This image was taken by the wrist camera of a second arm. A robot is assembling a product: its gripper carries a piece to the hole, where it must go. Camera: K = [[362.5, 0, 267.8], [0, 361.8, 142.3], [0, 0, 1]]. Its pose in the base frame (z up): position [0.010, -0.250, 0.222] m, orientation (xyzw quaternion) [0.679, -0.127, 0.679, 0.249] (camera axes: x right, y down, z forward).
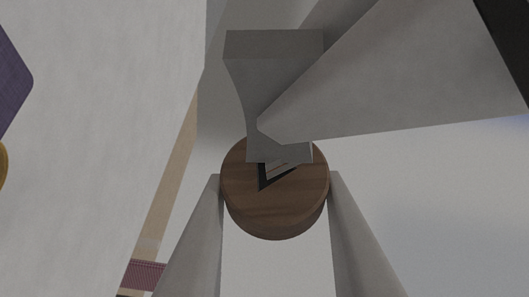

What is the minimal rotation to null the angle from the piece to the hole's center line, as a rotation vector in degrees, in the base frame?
[2, 0, -3]

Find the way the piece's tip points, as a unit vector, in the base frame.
[0.47, -0.87, 0.18]

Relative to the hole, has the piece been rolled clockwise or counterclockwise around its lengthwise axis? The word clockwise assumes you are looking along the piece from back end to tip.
Clockwise

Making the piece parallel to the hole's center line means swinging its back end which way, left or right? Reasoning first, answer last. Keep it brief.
Tip at [279, 162]
50 mm back along its center line: [274, 63]
If it were straight, that would be at [281, 57]
The difference has a component of 6.8 px left
At about 4.1 px/mm, that's 6.8 / 4.1 = 1.7 mm
Its back end leans asin(1.7 / 50) = 2° that way, so its tip points right
Answer: Right

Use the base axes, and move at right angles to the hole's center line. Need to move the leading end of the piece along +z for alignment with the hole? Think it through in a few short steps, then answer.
Move right ≈ -3.5 mm, along [0.04, 0.18, 0.98]
Move to the far side ≈ -1.1 mm, along [0.90, 0.41, -0.11]
z: -3.5 × 0.98 + -1.1 × -0.11 = -3.3 mm
Answer: No

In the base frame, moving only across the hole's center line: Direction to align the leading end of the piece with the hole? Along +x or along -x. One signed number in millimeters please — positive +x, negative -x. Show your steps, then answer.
Move right ≈ -3.5 mm, along [0.04, 0.18, 0.98]
Move to the far side ≈ -1.1 mm, along [0.90, 0.41, -0.11]
x: -3.5 × 0.04 + -1.1 × 0.9 = -1.1 mm
Answer: -1.1

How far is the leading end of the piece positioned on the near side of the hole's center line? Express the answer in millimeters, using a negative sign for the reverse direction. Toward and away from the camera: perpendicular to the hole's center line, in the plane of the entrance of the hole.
-1.1

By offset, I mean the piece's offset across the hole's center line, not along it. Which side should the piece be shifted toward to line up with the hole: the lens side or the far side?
the lens side

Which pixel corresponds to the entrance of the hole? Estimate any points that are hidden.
[270, 169]

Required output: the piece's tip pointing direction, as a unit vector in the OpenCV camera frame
[0.05, 0.52, 0.85]

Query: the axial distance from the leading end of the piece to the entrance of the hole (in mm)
3.4 mm

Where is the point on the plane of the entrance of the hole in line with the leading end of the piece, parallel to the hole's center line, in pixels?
[279, 167]
